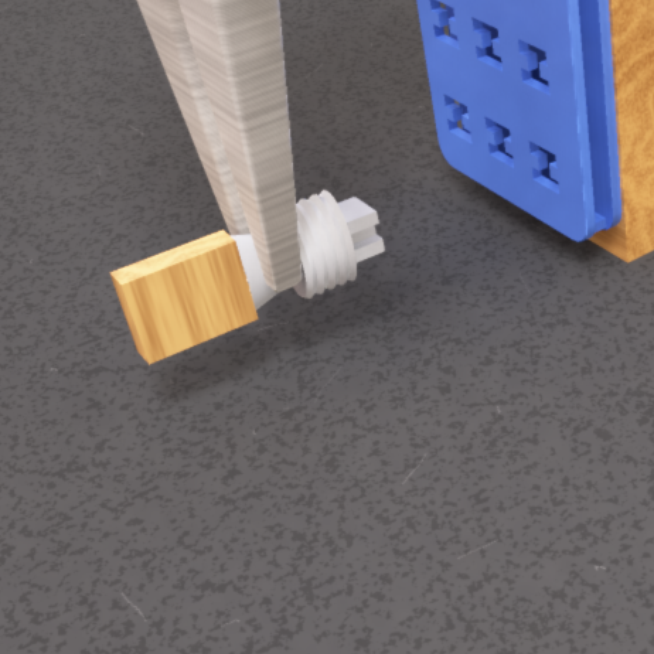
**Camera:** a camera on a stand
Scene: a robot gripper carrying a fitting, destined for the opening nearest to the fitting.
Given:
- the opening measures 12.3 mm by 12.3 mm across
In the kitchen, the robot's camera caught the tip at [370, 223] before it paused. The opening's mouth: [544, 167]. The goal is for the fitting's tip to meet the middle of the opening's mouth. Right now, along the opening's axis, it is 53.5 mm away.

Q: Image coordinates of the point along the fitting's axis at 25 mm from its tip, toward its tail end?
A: [284, 257]
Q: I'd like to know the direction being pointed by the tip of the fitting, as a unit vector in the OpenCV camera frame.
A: [0.80, -0.41, 0.44]
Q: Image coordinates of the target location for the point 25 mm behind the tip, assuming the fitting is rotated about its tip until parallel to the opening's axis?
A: [286, 259]
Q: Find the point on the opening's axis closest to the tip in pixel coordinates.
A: [381, 238]
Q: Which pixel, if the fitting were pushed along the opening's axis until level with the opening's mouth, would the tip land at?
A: [533, 153]
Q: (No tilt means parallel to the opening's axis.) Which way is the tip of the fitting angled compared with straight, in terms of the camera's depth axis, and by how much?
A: Toward the camera, 2°
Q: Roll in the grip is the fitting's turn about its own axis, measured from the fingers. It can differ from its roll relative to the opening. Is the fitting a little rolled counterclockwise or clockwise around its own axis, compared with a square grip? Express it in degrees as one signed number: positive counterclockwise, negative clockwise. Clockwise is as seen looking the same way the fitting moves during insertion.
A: +3
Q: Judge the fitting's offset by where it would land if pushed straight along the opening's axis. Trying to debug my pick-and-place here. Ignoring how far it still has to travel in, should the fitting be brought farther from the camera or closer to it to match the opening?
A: Closer
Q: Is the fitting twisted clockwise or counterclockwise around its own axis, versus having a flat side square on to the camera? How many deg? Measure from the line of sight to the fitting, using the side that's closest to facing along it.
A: 28° clockwise
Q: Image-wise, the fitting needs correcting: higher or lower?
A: Lower
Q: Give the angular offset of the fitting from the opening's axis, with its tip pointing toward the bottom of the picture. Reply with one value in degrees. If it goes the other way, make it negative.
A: +1
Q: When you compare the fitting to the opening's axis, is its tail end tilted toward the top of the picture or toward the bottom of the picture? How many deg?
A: 1° up
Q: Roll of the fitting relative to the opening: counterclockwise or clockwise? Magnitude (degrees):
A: 3° counterclockwise
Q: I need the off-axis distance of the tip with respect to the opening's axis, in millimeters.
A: 5.4
